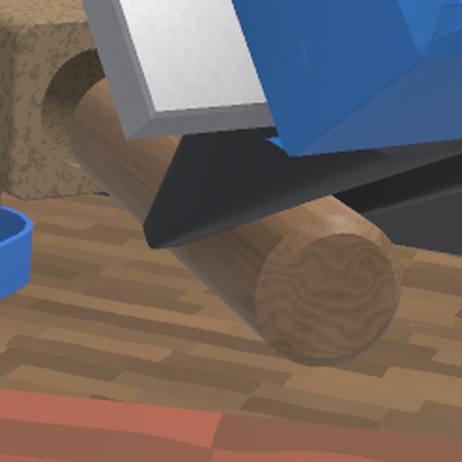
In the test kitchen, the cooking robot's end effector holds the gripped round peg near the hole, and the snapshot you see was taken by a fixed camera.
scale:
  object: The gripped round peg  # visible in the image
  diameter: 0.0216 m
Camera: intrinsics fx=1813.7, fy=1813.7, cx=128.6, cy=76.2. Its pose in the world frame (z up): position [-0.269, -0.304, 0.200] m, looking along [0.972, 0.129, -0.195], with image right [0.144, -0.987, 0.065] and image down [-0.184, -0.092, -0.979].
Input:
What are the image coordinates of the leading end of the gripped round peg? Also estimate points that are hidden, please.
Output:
[124, 127]

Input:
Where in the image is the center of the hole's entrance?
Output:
[93, 108]

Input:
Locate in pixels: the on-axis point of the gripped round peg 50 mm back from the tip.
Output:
[224, 206]

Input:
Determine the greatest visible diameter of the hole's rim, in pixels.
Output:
122 px

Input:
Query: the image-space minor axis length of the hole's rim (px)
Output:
98 px

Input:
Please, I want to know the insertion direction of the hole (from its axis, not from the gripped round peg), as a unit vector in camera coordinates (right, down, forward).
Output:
[-0.56, -0.20, 0.80]

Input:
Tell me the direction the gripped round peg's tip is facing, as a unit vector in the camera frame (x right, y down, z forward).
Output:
[-0.31, -0.22, 0.92]

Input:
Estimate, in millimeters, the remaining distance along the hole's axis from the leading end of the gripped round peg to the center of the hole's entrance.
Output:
12 mm

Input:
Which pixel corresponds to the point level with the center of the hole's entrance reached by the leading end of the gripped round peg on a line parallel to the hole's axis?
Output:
[89, 113]

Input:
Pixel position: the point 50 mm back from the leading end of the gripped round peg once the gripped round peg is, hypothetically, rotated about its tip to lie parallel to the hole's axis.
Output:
[301, 196]

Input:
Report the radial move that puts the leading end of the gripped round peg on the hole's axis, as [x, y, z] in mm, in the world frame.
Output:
[0.5, -0.5, 0.9]

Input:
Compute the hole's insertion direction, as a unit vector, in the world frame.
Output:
[0.74, 0.68, 0.00]

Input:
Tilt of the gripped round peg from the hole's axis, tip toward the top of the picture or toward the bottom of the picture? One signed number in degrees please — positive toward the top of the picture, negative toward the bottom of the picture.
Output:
+7

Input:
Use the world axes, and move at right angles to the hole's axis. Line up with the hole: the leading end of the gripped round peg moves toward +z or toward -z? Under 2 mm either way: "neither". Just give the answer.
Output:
neither

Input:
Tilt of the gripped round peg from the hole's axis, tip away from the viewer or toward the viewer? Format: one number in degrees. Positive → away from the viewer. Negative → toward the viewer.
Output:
+15
